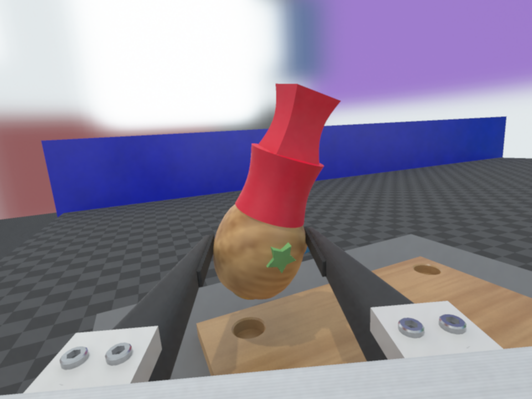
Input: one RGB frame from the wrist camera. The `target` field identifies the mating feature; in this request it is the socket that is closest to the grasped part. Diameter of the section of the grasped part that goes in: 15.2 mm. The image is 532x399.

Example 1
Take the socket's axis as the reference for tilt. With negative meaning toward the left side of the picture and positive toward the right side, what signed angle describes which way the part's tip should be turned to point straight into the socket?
+20°

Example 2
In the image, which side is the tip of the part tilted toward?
Left

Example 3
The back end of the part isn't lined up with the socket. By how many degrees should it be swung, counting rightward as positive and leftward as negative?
-20°

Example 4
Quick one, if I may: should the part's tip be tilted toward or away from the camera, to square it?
Toward
